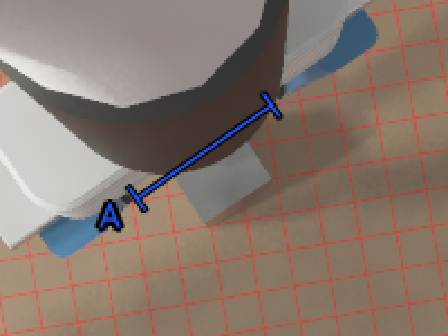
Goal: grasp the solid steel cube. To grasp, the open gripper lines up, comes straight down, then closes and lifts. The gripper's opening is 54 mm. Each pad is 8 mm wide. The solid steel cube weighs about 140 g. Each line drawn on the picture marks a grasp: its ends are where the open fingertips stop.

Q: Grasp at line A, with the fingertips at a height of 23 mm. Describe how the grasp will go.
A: It's held firmly, and lifts cleanly.
